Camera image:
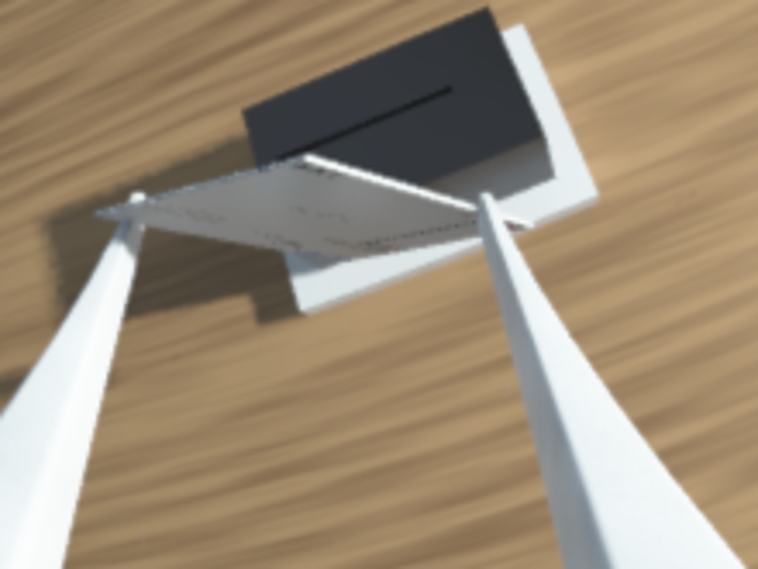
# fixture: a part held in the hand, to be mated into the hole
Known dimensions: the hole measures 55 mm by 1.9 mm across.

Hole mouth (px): x=362, y=124
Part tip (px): x=436, y=244
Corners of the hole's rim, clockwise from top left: x=276, y=157, x=448, y=85, x=451, y=91, x=278, y=163
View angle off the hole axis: 26.2°
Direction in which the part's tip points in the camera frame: [0.62, 0.20, 0.76]
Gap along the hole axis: 14.4 mm
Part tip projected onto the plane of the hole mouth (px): x=446, y=256
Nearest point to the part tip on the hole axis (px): x=348, y=106
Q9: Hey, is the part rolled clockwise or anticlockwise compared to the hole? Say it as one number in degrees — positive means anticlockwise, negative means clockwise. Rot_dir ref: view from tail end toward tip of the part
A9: -16.0
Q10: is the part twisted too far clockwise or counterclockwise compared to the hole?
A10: clockwise
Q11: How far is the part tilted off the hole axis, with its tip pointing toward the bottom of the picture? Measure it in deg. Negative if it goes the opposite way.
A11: -4.6
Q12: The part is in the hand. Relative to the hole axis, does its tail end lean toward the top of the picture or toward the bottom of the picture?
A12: Down
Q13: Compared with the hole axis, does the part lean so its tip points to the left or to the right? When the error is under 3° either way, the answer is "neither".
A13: Right
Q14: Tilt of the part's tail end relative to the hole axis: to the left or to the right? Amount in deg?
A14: 19.9° left
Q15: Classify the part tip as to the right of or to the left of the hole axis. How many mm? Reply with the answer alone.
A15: 22.3 mm right
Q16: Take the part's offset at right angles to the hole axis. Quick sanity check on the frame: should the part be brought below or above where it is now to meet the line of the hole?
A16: Above
